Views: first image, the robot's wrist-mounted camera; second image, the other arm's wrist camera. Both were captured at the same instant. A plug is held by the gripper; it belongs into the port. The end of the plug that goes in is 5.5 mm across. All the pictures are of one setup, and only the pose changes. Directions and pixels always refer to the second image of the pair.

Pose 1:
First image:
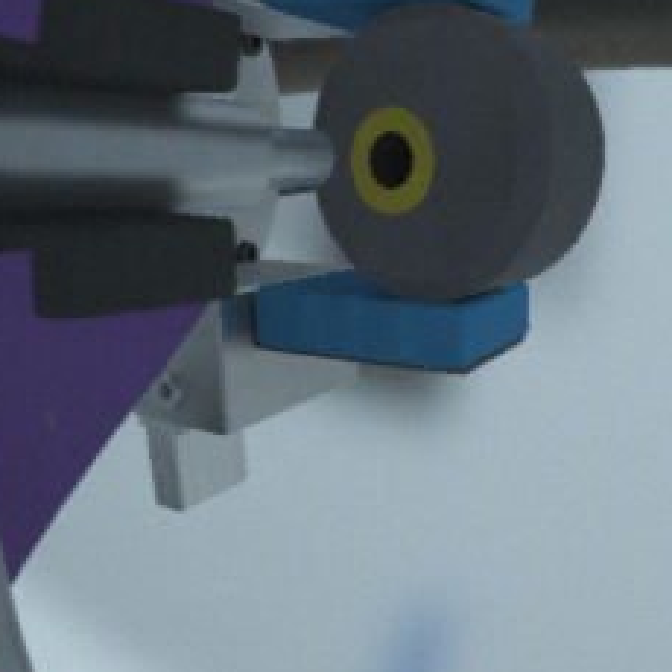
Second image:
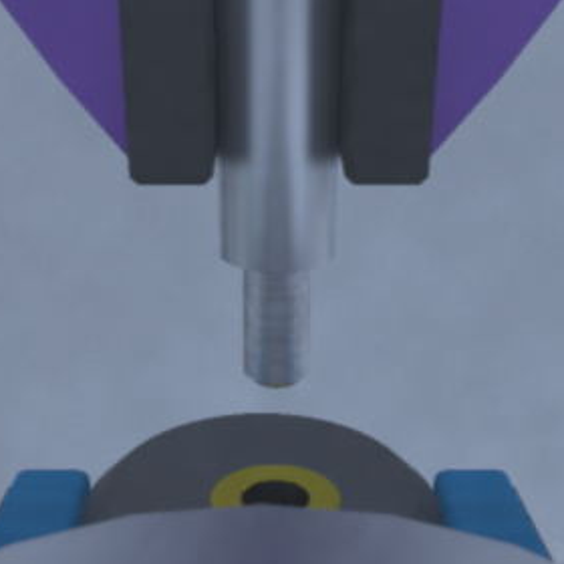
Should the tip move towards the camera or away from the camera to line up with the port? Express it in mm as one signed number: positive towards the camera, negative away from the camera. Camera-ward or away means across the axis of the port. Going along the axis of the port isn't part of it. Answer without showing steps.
0.0
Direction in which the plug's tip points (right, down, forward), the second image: [0.00, 0.85, 0.52]

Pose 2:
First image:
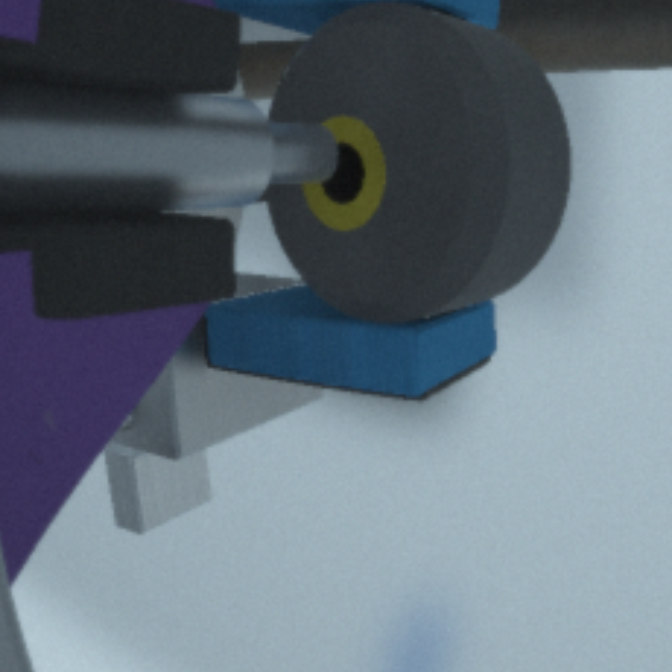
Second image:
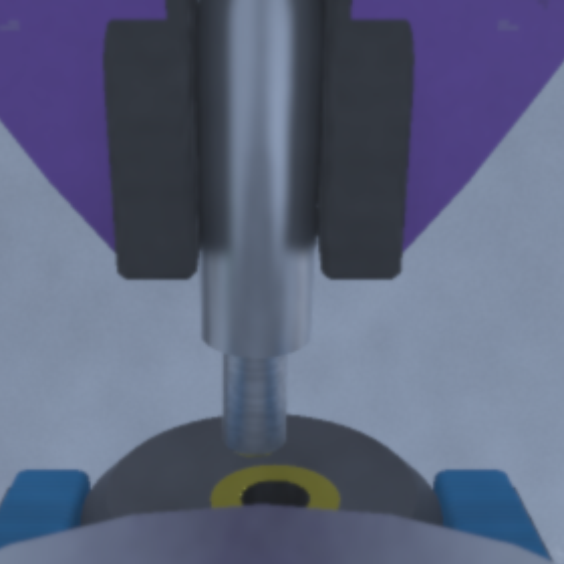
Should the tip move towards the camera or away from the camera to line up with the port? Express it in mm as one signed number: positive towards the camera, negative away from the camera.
1.4
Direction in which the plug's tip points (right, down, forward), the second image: [-0.02, 0.84, 0.55]

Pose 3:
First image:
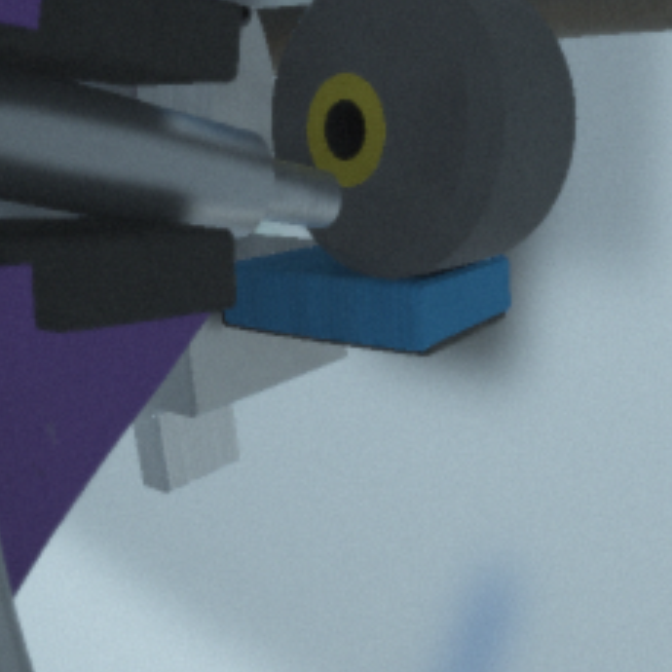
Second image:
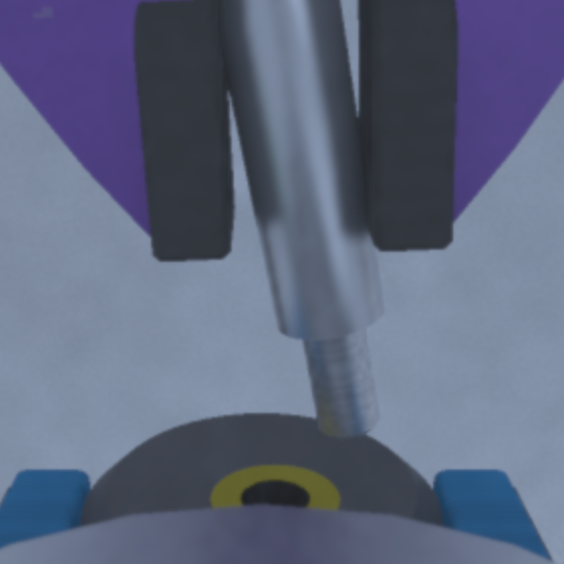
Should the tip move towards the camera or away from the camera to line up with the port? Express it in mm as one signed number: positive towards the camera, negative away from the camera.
3.2
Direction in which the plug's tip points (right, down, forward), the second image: [0.19, 0.84, 0.51]

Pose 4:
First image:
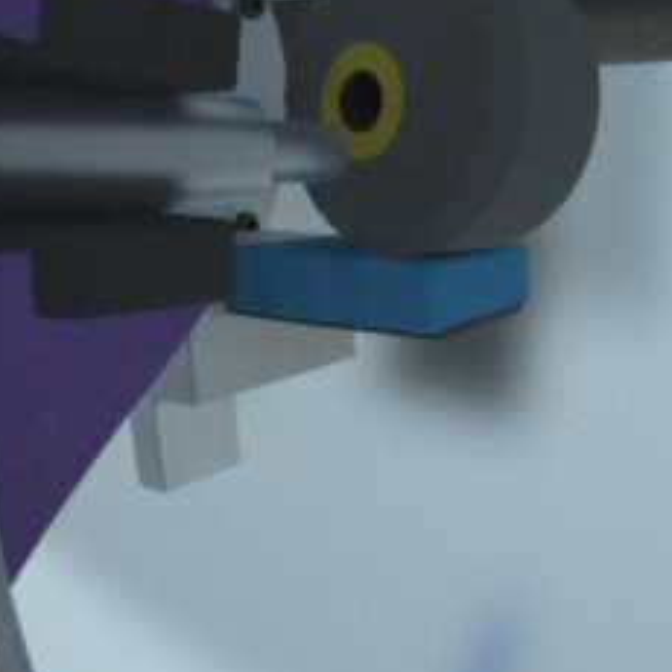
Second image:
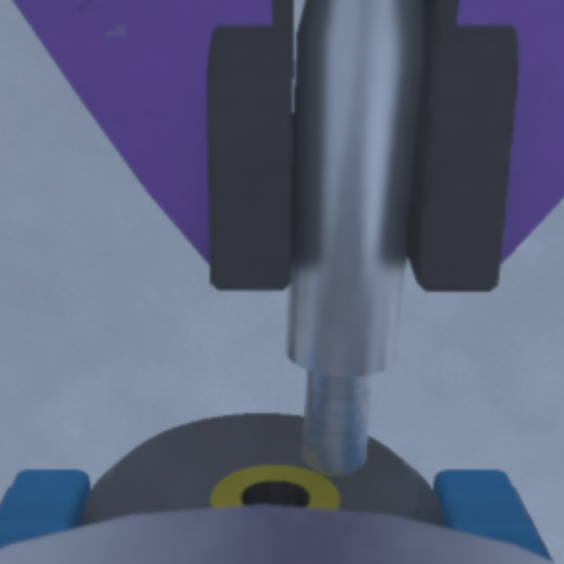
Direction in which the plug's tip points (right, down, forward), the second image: [-0.02, 0.84, 0.54]

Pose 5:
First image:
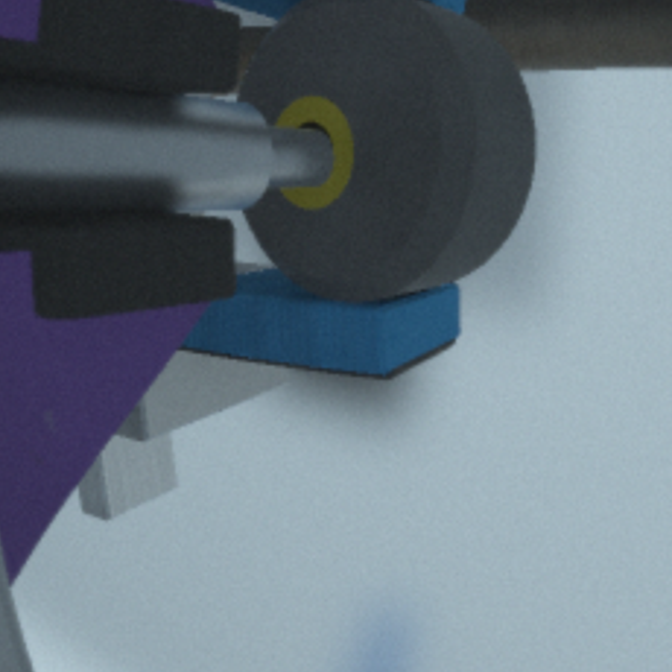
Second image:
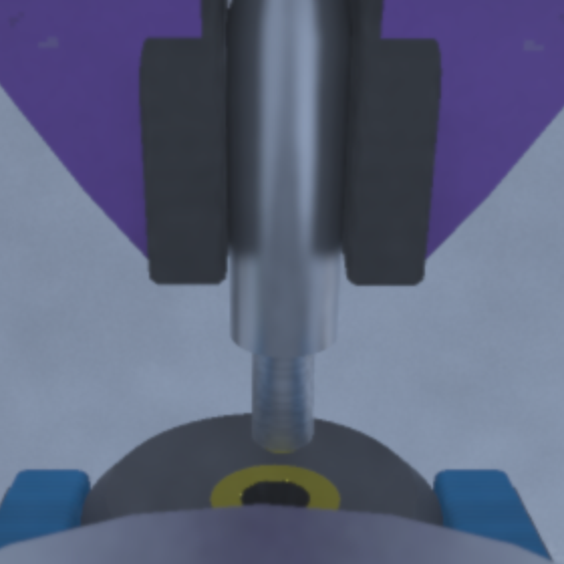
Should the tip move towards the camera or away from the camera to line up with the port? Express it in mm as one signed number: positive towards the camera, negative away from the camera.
4.0
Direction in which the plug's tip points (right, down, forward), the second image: [0.00, 0.83, 0.56]

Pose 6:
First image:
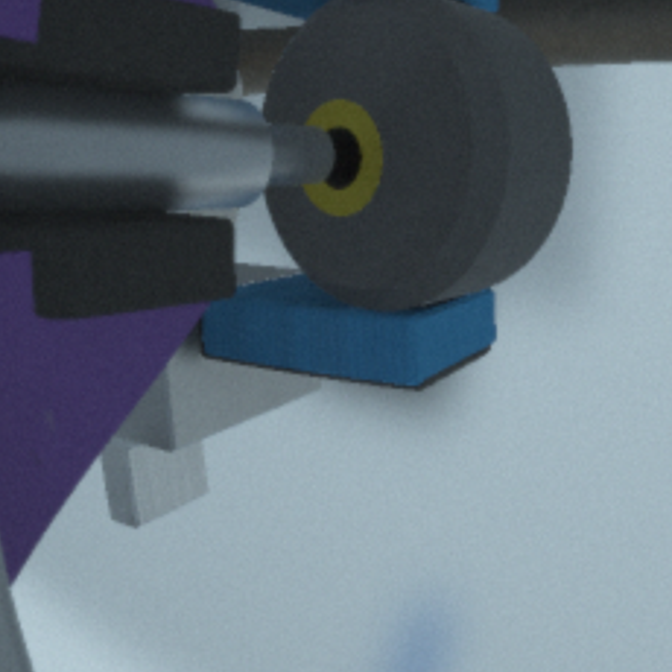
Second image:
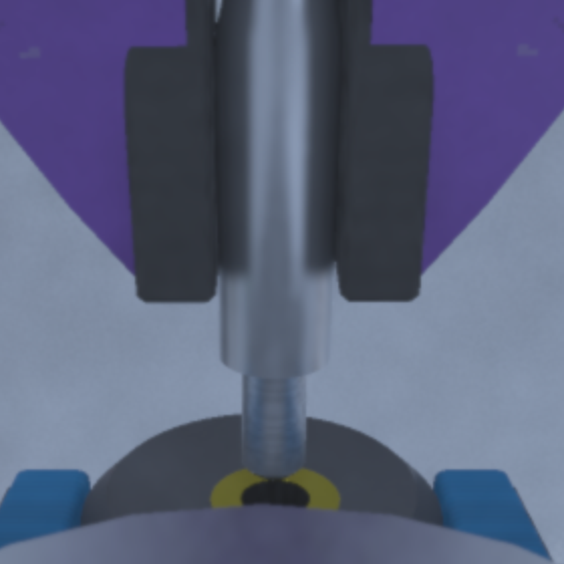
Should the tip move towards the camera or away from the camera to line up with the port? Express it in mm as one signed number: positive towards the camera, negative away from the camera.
0.1
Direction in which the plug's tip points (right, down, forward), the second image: [-0.01, 0.85, 0.52]
